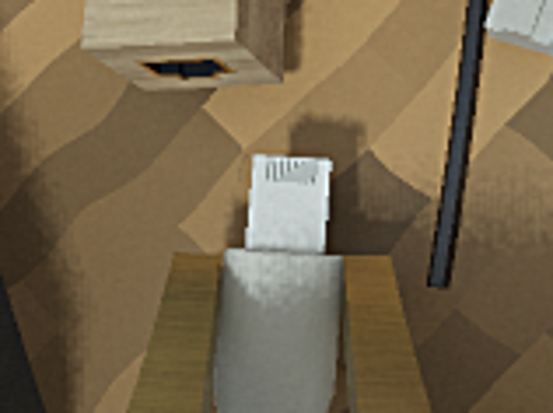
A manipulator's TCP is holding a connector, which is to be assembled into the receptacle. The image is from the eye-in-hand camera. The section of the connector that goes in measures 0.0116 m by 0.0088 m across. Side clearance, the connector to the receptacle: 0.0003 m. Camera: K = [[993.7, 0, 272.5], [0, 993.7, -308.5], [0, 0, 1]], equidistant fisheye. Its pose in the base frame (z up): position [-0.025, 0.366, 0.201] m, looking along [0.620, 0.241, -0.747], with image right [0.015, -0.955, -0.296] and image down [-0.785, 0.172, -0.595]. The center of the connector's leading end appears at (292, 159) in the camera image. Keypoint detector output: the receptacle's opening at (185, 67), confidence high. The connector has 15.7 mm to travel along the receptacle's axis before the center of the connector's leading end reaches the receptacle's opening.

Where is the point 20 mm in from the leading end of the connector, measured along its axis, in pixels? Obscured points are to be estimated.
(282, 284)
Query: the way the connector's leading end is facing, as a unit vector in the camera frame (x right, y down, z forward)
[0.08, -0.84, 0.54]
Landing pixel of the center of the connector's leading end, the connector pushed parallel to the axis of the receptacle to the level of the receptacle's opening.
(293, 65)
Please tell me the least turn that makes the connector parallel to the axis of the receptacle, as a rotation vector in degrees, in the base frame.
[0, 4, 5]
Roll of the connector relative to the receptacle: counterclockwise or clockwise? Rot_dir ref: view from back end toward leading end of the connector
Clockwise
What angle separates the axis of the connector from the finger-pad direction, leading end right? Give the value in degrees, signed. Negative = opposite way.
+4
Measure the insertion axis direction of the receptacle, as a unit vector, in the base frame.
[1.00, 0.00, 0.00]
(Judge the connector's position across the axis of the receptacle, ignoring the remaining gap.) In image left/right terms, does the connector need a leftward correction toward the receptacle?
Yes
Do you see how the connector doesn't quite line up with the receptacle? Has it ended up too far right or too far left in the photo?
It's ended up too far right.
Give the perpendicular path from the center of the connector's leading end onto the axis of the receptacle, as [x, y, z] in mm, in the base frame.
[0.0, 17.5, 2.5]
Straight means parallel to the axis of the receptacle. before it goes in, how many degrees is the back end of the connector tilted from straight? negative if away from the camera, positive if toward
-6°
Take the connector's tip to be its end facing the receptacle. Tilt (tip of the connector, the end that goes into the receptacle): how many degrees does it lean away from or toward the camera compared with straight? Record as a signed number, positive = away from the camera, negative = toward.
-6°
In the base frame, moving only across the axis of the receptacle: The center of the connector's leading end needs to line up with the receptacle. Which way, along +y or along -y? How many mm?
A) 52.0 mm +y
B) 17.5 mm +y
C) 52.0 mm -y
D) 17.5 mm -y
B
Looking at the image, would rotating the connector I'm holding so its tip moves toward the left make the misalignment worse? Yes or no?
No
